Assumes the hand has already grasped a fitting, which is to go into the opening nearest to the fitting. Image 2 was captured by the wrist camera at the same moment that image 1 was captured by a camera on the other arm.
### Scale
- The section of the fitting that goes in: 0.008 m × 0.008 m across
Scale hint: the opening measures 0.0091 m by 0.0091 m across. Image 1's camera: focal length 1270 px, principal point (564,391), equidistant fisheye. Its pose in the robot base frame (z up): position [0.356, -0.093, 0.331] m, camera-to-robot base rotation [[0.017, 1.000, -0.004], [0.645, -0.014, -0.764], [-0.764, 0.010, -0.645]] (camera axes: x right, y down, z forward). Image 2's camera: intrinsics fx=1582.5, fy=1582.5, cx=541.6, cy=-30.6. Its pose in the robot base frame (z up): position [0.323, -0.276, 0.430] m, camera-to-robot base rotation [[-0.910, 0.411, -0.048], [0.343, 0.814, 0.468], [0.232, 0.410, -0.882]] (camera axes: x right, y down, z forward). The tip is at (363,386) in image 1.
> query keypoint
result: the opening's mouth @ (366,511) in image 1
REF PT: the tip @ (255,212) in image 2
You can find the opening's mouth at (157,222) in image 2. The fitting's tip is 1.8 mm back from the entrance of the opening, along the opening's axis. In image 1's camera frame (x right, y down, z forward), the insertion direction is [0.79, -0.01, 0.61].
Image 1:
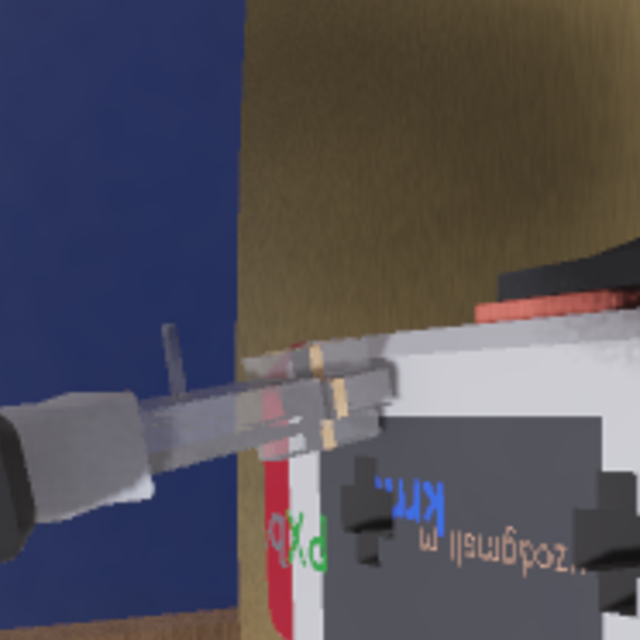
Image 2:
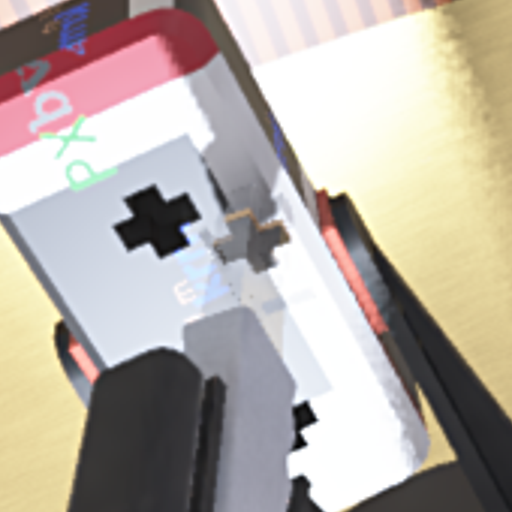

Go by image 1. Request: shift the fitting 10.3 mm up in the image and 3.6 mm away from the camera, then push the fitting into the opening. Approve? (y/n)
No. That move goes the wrong way. Tilt the fitting's back end 10° up in the image and 5° away from the camera, pivoting on its tip. Shift the fitting 10.3 mm down in the image and 3.6 mm away from the camera. Then push it straight in.

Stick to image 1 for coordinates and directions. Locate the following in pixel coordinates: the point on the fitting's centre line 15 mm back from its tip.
(201,422)

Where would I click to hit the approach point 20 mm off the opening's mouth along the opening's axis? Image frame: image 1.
(140,524)

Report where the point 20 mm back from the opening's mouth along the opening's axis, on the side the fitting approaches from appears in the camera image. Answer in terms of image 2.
(157,325)

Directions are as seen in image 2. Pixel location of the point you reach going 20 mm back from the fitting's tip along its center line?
(242,339)

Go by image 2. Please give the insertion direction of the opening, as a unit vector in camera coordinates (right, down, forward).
[-0.22, -0.38, 0.90]

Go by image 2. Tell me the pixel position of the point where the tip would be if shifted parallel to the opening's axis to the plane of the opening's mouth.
(254,204)

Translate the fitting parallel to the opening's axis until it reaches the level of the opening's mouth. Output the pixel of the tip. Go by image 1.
(382,386)

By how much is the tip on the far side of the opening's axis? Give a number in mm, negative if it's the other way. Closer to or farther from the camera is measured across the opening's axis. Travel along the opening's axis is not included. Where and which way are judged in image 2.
-1.2

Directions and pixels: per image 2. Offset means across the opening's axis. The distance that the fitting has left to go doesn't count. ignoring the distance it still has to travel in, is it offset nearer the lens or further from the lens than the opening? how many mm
nearer the lens, 1.2 mm
